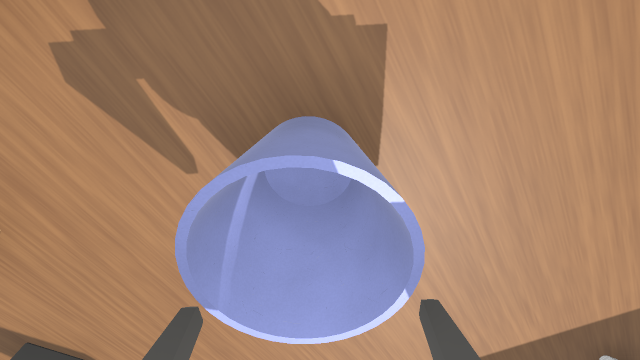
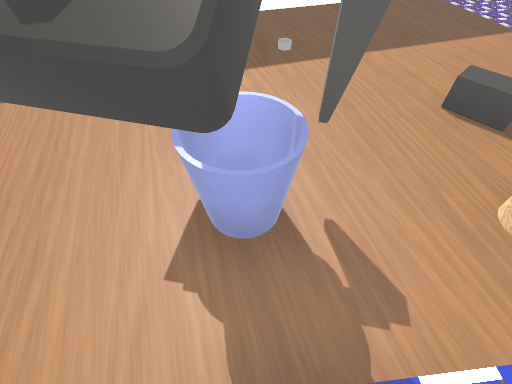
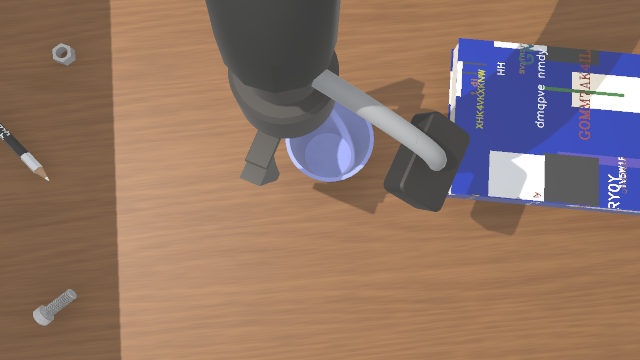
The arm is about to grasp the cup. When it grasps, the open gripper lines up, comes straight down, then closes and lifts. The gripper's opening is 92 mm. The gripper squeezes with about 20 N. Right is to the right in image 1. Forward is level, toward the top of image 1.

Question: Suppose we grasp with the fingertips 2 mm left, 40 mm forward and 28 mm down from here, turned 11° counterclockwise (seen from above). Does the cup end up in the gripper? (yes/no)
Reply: yes
